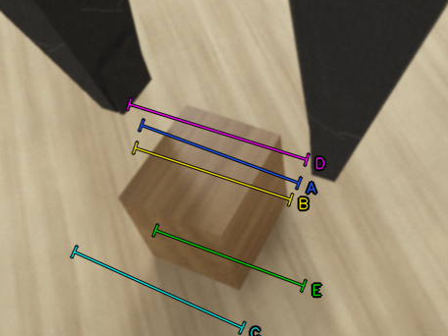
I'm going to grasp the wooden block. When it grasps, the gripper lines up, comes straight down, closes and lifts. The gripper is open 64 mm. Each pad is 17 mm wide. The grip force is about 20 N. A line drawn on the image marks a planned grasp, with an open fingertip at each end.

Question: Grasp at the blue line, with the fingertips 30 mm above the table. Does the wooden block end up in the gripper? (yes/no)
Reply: yes
